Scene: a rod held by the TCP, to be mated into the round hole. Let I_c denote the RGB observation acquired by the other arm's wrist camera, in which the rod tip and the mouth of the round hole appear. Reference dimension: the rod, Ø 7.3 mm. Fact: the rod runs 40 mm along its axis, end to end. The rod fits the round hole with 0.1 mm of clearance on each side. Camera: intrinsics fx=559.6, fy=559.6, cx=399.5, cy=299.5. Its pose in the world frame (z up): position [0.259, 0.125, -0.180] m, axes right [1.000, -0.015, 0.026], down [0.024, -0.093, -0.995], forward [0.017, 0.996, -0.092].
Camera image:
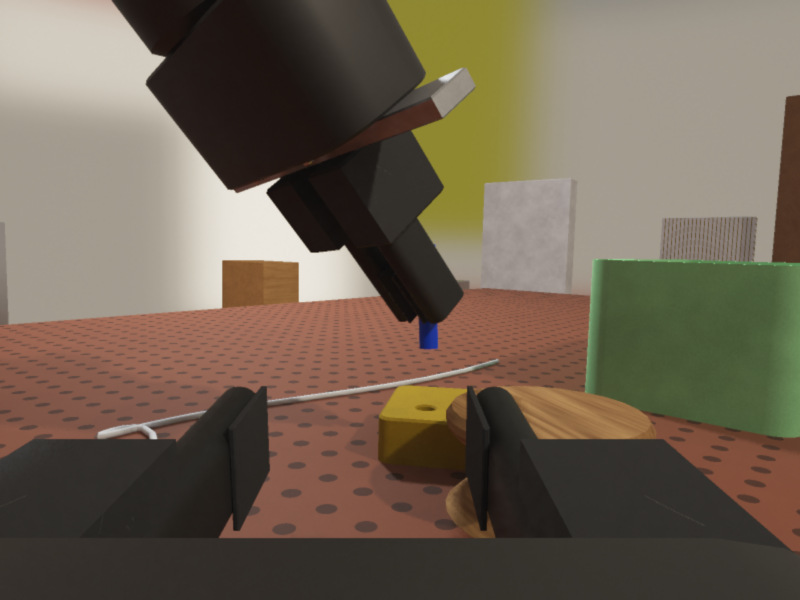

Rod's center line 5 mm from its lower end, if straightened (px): [429, 335]
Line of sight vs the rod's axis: 84°
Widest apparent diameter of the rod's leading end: 19 px
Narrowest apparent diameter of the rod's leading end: 2 px
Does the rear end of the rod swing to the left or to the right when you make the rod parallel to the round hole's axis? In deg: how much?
Right, 3°
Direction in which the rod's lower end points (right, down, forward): [0.03, 1.00, 0.03]
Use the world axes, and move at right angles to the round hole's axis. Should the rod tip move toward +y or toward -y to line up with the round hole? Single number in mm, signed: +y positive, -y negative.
-0.8
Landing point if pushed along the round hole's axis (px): [426, 407]
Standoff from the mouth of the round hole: 23.2 mm
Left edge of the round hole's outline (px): [416, 407]
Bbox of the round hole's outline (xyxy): [416, 405, 435, 410]
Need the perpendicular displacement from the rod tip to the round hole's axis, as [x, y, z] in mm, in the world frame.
[-0.4, -0.8, 0.0]
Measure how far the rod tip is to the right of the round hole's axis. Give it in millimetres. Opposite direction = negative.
+0.4
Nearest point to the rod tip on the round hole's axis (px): [427, 348]
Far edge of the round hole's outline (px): [426, 405]
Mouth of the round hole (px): [425, 407]
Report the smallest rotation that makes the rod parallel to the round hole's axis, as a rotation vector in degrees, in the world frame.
[4, 3, 0]
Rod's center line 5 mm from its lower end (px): [428, 335]
